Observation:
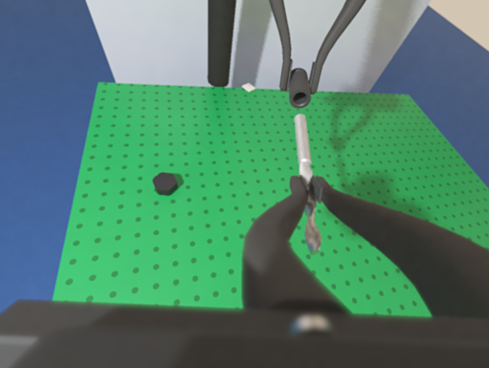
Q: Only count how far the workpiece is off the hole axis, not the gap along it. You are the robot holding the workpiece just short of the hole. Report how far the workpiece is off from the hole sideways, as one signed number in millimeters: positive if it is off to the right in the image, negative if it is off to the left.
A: -1.5 mm
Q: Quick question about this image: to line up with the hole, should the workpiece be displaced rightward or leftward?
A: It should be displaced rightward.
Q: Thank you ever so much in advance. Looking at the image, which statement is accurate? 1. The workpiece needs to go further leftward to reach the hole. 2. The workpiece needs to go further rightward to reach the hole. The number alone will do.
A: 2
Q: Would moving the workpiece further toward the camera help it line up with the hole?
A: Yes
